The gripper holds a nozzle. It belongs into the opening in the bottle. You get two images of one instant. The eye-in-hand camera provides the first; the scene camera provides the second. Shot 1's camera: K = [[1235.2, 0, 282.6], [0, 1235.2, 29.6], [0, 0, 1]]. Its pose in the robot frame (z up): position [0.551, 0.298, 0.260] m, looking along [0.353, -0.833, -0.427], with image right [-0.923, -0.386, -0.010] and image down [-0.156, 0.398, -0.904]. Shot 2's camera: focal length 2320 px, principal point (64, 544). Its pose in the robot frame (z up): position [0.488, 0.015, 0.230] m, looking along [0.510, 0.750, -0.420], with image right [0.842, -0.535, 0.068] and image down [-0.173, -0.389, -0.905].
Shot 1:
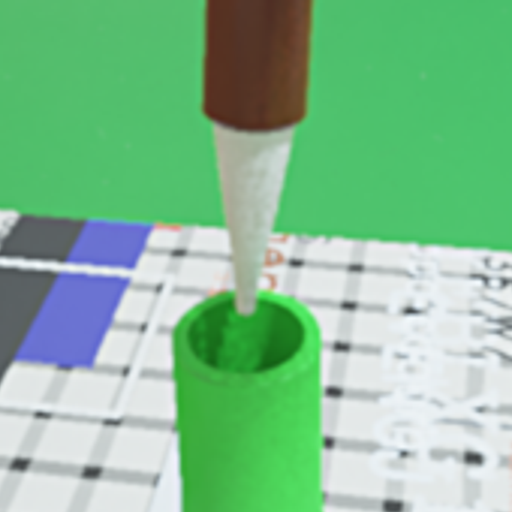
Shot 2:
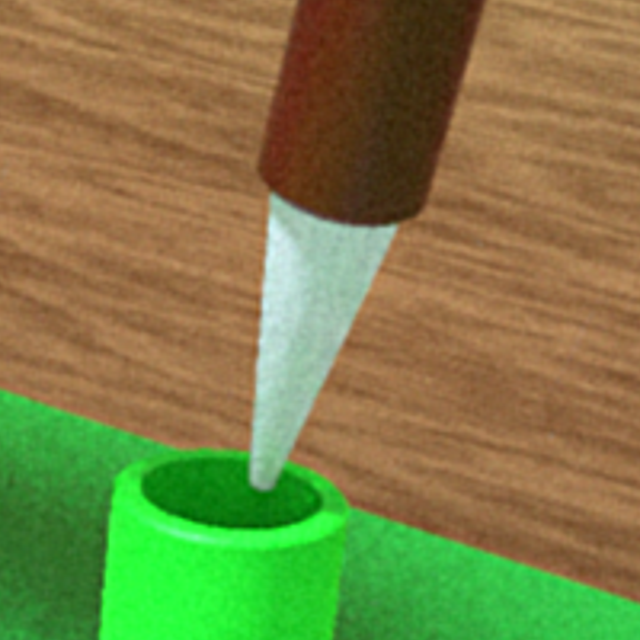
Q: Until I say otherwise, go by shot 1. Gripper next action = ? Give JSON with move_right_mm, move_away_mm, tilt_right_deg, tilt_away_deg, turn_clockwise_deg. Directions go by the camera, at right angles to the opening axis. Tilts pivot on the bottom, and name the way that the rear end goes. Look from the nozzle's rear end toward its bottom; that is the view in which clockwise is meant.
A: {"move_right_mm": 0.0, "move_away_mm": -2.9, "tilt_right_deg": -4, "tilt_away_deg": -10, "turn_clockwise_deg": 0}
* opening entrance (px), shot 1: (246, 333)
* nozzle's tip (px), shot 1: (245, 310)
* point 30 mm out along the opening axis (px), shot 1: (241, 154)
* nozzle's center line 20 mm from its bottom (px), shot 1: (251, 181)
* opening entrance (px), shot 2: (231, 492)
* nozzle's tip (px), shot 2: (261, 482)
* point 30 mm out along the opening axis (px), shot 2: (264, 179)
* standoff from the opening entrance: 1.9 mm
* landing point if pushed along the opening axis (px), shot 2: (259, 501)
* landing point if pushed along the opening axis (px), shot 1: (246, 320)
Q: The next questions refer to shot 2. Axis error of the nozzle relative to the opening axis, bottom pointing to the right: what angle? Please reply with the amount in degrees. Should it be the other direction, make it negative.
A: -7.3
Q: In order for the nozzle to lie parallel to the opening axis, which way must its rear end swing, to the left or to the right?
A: left
